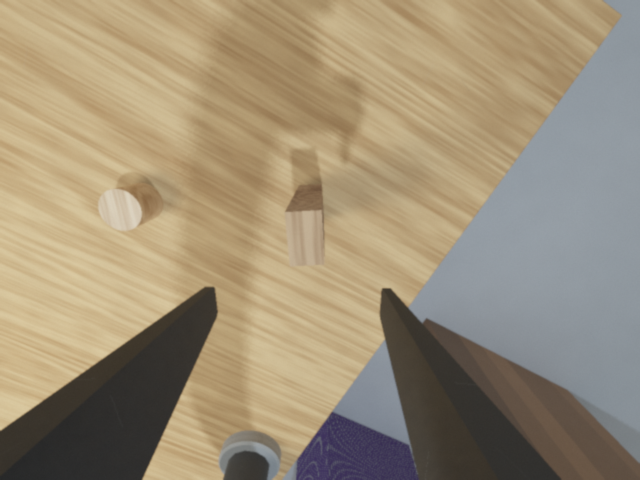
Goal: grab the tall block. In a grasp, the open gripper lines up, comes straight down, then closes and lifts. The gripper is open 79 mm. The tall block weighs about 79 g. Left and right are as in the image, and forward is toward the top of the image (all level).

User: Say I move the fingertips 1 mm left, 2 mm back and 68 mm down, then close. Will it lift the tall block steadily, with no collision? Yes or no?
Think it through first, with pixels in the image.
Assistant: Open fingertips: [247, 252] and [360, 253]
Their height above the table: 133 mm
Way in: clear.
Between the pads: nothing. They close 4 mm short of it.
Answer: No

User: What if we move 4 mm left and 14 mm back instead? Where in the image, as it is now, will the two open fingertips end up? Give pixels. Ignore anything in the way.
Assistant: [211, 325] and [370, 326]

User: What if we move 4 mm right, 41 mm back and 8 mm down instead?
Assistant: [236, 357] and [379, 359]

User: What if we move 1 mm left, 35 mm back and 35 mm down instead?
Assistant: [239, 320] and [364, 321]

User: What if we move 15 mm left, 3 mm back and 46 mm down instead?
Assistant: [217, 266] and [342, 268]

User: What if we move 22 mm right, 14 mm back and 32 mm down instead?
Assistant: [274, 293] and [406, 294]

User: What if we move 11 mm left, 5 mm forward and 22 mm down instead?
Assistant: [208, 271] and [352, 272]

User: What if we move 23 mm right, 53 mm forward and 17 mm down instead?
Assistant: [264, 185] and [429, 186]
